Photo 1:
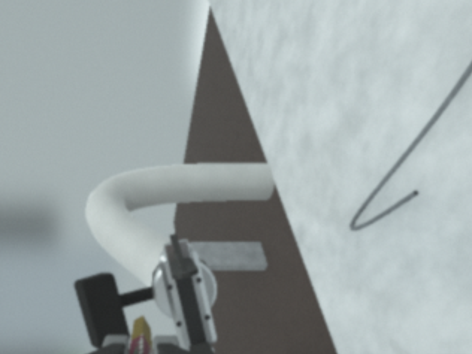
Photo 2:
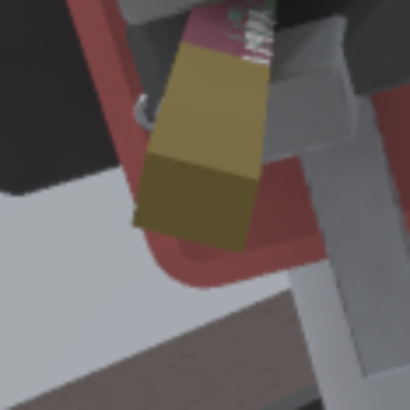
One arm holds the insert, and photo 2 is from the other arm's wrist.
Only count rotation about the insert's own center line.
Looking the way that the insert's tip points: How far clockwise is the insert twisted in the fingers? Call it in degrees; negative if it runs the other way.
-29
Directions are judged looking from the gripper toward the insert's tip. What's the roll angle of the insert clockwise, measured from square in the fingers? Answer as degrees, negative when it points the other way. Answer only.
-29
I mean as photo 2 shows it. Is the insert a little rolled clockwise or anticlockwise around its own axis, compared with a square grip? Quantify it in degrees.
29° clockwise
